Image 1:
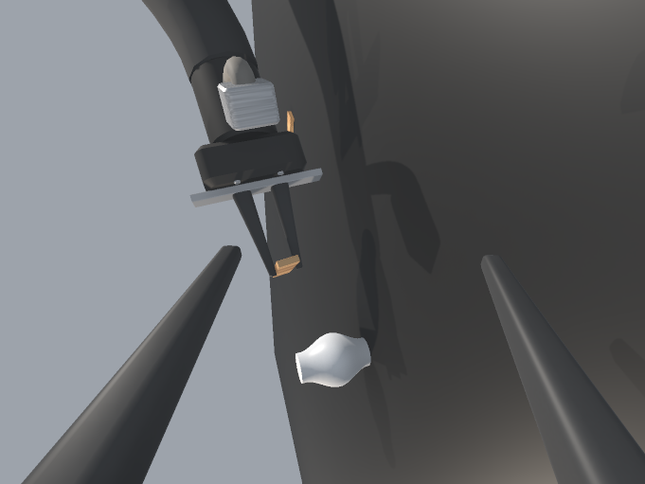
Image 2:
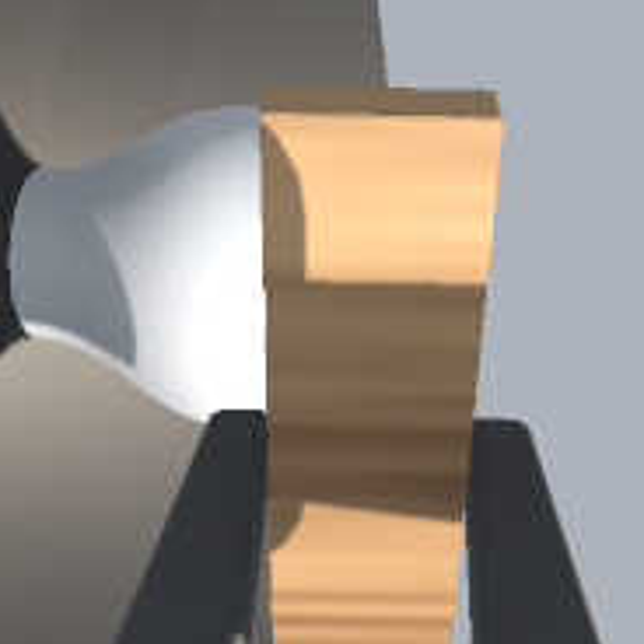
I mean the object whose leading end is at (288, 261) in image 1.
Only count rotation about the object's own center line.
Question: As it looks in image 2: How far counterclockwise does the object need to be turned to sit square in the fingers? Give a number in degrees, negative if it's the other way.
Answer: -1.7
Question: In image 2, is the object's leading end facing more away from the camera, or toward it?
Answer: Toward
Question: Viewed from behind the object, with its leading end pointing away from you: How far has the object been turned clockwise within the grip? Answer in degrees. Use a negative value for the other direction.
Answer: 1.7
